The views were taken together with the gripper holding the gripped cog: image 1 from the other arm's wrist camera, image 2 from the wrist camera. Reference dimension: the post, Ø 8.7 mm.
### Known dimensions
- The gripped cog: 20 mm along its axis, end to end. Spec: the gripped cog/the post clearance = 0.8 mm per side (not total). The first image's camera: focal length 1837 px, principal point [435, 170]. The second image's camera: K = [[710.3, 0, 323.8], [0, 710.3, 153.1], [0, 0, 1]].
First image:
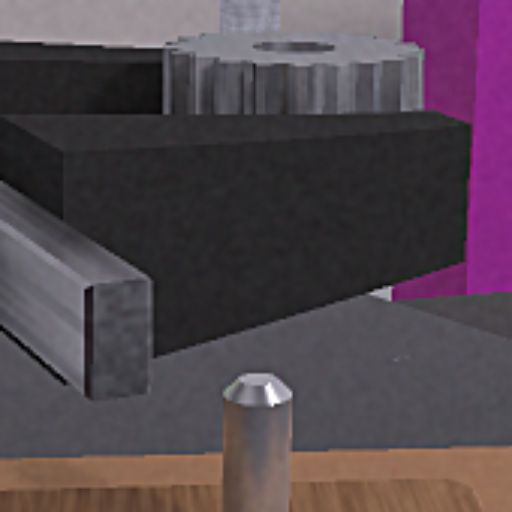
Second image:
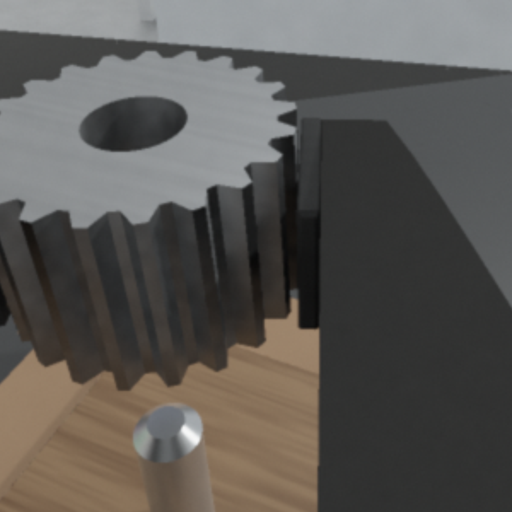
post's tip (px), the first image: [258, 379]
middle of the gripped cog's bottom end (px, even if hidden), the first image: [291, 206]
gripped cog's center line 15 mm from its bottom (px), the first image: [293, 86]
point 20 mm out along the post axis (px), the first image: [261, 225]
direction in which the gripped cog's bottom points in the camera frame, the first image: [-0.03, 0.98, 0.20]
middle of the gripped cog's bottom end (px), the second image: [163, 273]
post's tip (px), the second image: [165, 422]
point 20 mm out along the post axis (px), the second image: [144, 310]
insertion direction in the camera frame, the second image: [-0.01, 0.83, 0.56]
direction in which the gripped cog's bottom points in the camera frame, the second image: [0.02, 0.83, 0.56]
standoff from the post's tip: 22.5 mm
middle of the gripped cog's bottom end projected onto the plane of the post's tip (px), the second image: [184, 400]
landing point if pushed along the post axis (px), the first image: [287, 379]
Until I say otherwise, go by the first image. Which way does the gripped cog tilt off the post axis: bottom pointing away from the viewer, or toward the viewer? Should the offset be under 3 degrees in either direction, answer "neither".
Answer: neither
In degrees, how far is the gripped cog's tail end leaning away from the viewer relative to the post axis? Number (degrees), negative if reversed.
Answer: 1
